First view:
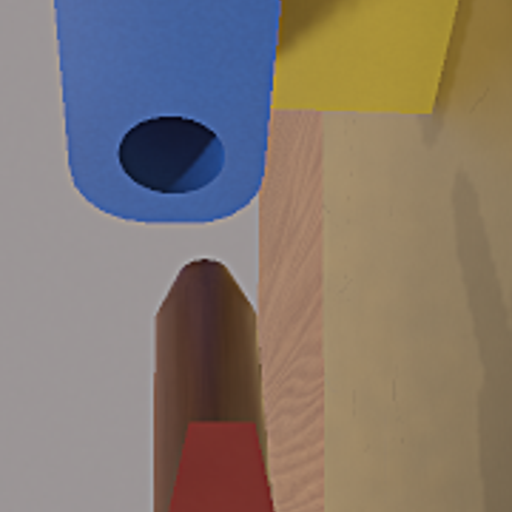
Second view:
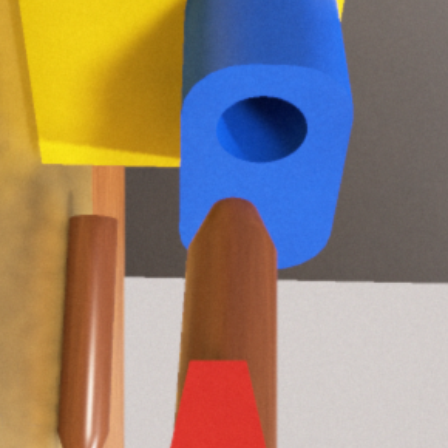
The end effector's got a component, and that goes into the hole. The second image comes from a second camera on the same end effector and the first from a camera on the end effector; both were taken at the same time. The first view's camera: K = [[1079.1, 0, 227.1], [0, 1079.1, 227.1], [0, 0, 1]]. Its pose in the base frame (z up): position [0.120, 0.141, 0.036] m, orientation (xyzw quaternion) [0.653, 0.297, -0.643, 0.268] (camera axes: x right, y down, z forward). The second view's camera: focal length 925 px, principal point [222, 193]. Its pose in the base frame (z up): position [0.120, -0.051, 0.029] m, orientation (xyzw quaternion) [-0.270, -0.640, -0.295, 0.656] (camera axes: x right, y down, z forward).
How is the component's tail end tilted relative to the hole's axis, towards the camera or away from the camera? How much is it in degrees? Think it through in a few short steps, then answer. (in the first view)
If it were straight, the component would be seen about 50° from end-on
It's seen about 46° from end-on
Its tail end leans 50 - 46 = 4° towards the camera, so its tip points away from the camera
Final answer: 4° towards
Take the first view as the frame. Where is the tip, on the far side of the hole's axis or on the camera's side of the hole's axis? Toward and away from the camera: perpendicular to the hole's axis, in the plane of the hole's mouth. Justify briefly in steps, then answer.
The first view: tip at [204, 278], hole at [171, 156]
The second view: tip at [233, 212], hole at [261, 130]
Let g be the gap along the axis, d the offset away from the first view's camera, and s the offset to the right in the first view
s ≈ 4.6 mm
In the first view it looks 14.2 mm out along the axis: 0.69 g + 0.73 d - 0.02 s = 14.2
In the second view it looks 10.8 mm out along the axis: 0.69 g - 0.72 d - 0.09 s = 10.8
Solving: g = 18.5 mm, d = 2.1 mm
Final answer: Far side
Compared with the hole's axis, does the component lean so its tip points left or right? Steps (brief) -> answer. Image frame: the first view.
Tip at [204, 278]
10 mm back along its center line: [206, 342]
If it were straight, that would be at [202, 346]
The difference has a component of 3.8 px right
At about 8.88 px/mm, that's 3.8 / 8.88 = 0.4 mm
Its tail end leans asin(0.4 / 10) = 2° that way, so its tip points left
Final answer: Left
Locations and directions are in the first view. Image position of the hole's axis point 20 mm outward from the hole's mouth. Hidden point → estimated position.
[165, 274]
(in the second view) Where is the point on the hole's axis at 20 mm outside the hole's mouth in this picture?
[267, 231]
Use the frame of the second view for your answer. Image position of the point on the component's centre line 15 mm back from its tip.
[230, 306]
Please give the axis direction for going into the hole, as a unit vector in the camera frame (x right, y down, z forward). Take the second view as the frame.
[-0.01, -0.73, 0.68]
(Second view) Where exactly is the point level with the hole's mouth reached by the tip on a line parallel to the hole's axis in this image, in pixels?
[232, 119]
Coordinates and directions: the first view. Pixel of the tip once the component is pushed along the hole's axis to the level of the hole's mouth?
[206, 169]
